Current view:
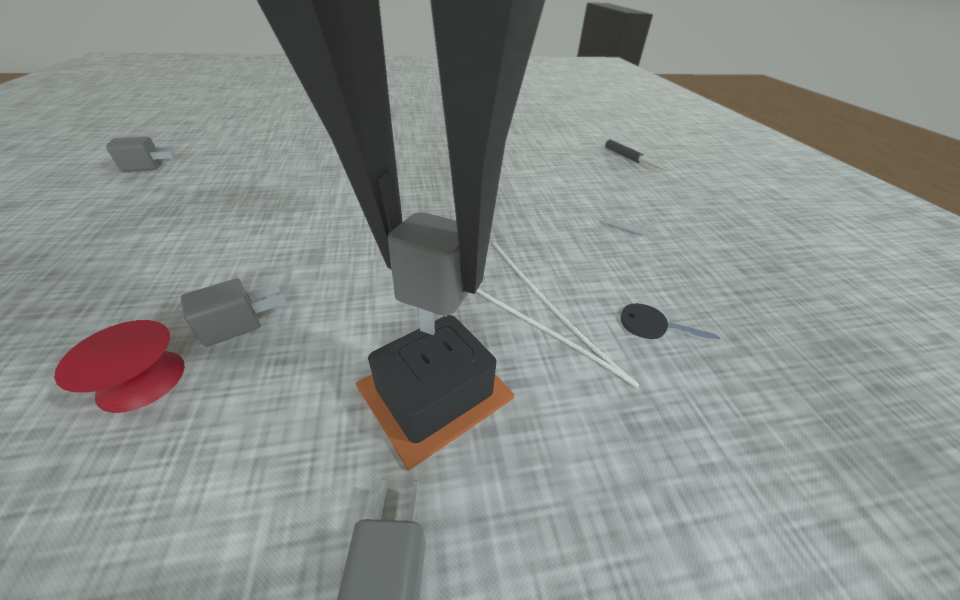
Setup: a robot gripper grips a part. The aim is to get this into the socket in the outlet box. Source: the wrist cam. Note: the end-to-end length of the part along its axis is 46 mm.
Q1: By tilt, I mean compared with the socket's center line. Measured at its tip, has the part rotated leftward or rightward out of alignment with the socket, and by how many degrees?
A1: Leftward, 2°

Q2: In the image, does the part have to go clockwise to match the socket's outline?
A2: Yes.

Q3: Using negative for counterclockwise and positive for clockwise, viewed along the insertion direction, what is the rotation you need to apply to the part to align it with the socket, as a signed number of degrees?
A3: +30°

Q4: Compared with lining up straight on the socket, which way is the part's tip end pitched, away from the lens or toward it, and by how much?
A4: Toward the lens, 3°

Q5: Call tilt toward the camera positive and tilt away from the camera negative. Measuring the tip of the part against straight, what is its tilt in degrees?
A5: +3°
